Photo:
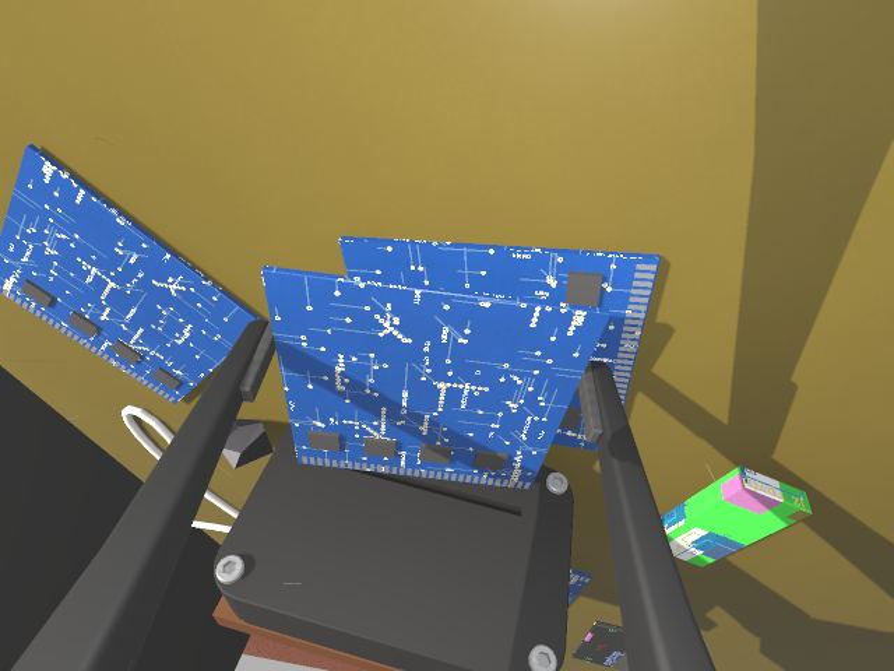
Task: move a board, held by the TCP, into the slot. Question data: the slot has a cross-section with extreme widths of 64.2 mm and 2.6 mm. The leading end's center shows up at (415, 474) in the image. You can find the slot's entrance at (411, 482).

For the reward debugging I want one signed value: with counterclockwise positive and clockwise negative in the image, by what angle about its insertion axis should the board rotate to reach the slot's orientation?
-9°
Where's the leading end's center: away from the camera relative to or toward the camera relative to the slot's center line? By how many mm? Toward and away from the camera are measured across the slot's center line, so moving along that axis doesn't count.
toward, 1.4 mm
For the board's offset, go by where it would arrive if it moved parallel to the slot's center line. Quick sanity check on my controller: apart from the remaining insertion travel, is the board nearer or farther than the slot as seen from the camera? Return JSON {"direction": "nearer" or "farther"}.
{"direction": "nearer"}
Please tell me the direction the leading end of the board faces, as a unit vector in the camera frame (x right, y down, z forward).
[-0.11, 0.70, 0.71]
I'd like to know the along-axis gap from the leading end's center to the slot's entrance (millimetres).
7.4 mm
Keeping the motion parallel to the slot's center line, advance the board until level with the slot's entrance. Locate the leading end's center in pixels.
(413, 487)
